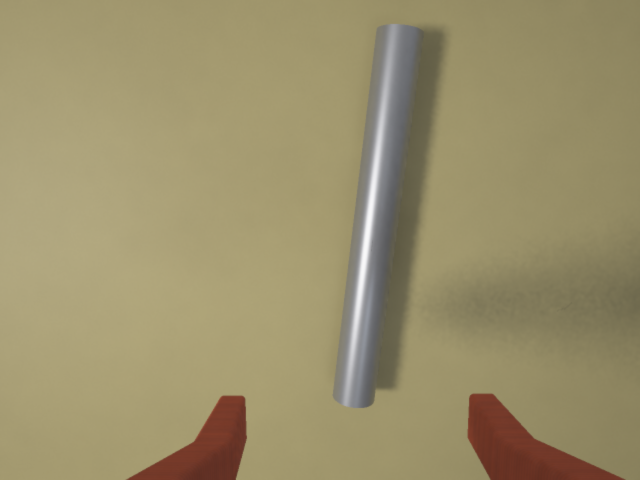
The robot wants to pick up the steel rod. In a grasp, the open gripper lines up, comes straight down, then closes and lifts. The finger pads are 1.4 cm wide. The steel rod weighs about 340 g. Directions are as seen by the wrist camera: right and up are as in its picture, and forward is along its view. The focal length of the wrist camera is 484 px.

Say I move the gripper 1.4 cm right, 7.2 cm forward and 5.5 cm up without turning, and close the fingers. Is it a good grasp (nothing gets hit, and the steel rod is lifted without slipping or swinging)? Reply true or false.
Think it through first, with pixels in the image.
Open fingertips: [304, 227] and [449, 226]
Their height above the table: 0.7 cm
Way in: clear.
The fingers overlap it by 1.1 cm from their tips.
Width at the pads: 1.9 cm
Once gripped, the pads press on it about 5° from head-on.
Weight: about 340 g
Center of mass: [375, 225], 0.1 cm horizontally from the middle of where it's gripped
The pads can hold that.
Answer: true
